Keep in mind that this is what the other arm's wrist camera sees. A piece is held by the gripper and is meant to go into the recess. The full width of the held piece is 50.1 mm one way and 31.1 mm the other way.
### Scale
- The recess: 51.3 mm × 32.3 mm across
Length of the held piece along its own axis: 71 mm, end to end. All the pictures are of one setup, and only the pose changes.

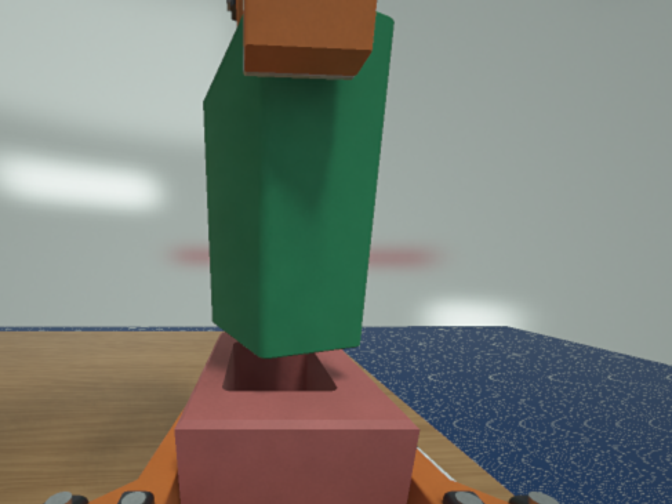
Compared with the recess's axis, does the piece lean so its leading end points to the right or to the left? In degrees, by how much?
0.0°

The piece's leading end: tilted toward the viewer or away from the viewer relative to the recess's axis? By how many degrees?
0.0°

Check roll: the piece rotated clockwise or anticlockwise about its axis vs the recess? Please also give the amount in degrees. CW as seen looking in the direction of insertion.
22.1° anticlockwise

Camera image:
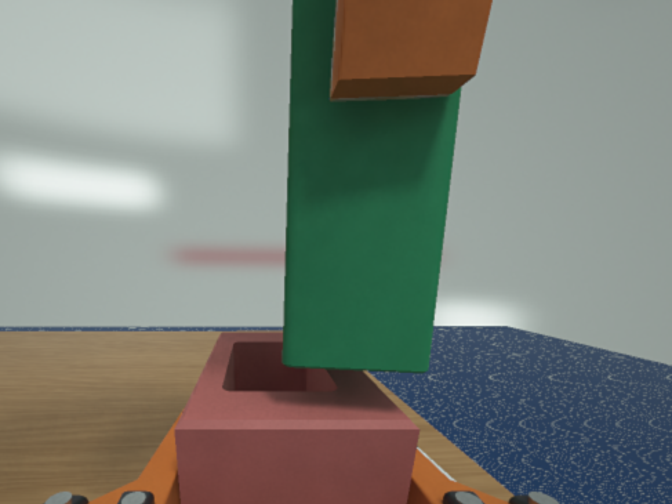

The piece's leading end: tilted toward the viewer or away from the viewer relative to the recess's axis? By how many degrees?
6.6° toward

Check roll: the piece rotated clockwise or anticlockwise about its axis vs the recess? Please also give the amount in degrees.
8.8° clockwise

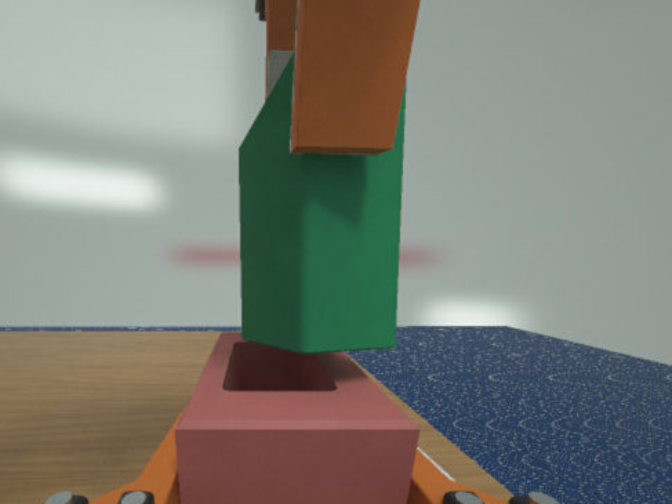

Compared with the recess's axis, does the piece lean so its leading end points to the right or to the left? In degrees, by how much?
2.0° right

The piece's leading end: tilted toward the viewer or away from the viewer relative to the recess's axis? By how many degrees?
10.0° toward

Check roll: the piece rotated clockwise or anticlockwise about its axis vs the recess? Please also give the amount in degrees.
21.0° anticlockwise

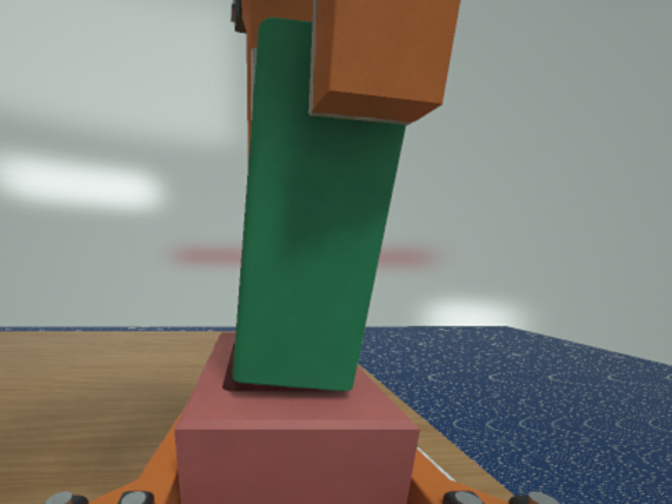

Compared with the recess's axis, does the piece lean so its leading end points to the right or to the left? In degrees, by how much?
5.2° left

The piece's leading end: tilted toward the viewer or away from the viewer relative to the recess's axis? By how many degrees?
0.5° toward

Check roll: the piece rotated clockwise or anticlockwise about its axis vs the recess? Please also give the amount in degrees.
0.3° anticlockwise

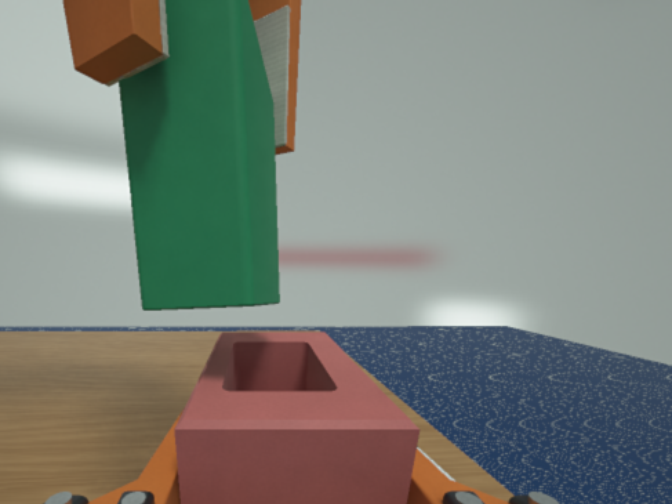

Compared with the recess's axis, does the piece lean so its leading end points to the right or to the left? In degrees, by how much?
2.4° right

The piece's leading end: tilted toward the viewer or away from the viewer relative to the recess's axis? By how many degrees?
7.7° toward

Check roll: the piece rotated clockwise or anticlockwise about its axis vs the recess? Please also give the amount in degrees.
12.6° clockwise

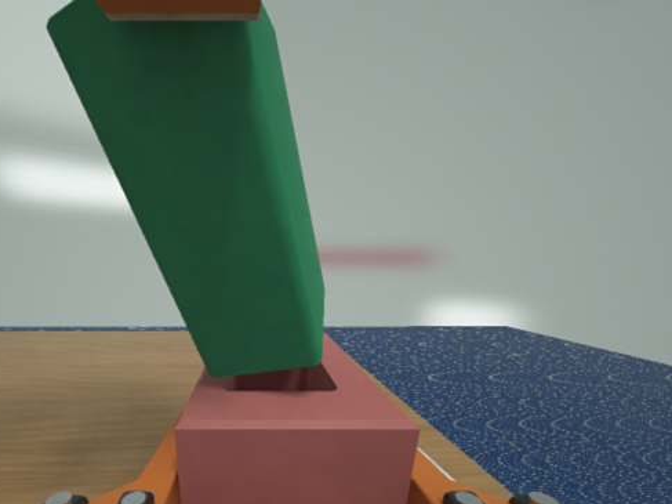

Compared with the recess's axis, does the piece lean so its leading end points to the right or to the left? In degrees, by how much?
16.1° right

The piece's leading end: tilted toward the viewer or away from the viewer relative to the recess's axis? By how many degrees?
14.8° away

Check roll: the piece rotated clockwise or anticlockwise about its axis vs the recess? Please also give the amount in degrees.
14.5° clockwise
